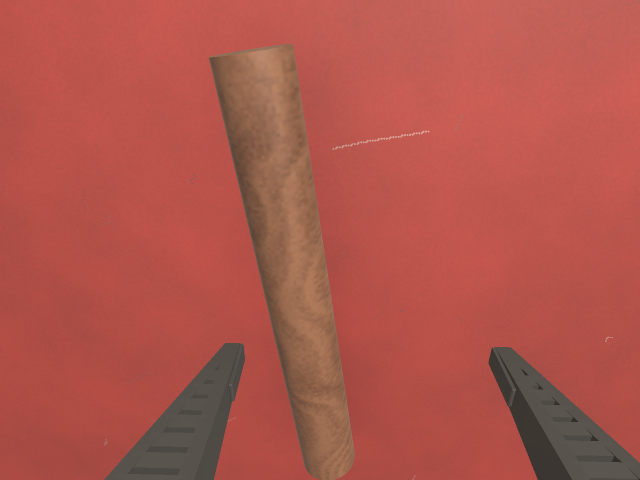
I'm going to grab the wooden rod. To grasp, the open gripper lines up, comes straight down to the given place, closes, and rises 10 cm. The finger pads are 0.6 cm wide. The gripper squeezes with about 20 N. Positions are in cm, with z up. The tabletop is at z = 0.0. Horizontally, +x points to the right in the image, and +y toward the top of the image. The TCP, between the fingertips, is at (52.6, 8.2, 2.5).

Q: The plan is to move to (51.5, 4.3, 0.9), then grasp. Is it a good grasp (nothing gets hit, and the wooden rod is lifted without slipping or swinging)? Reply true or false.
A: true
